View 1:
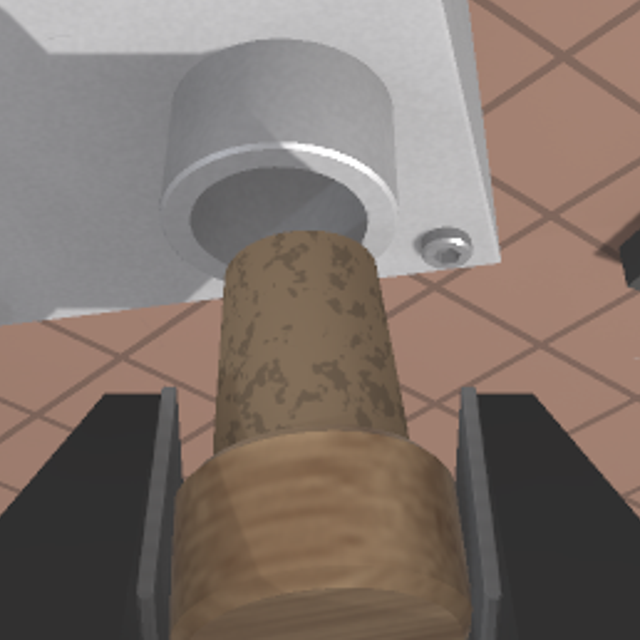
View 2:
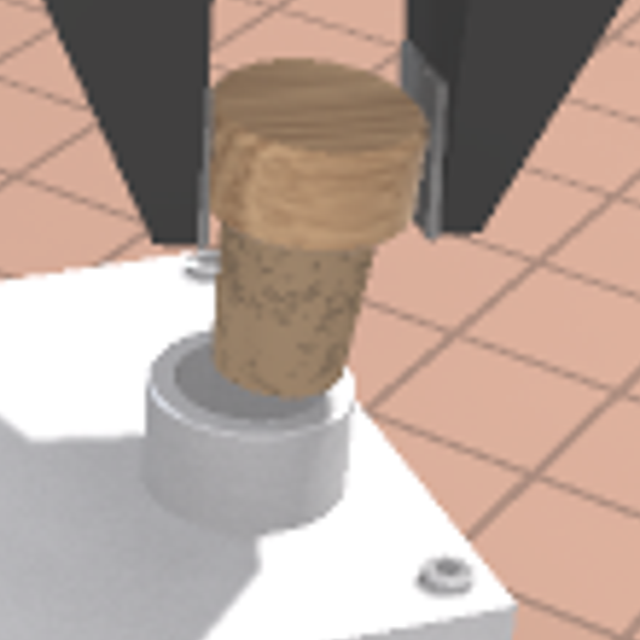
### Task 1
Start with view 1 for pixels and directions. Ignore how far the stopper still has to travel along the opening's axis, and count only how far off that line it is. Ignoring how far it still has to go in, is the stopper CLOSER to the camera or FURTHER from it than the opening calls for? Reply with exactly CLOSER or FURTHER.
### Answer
FURTHER
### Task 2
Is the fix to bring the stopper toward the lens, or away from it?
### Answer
Toward the lens, 3 mm.
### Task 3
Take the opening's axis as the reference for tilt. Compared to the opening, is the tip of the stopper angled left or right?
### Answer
Left.
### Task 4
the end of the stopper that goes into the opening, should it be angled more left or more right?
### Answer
right
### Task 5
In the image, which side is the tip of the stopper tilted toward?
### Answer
Left
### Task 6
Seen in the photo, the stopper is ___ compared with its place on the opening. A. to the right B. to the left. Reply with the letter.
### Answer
A
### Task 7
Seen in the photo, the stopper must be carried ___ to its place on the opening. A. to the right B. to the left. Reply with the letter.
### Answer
B
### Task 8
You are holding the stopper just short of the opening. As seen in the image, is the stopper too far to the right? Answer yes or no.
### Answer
Yes
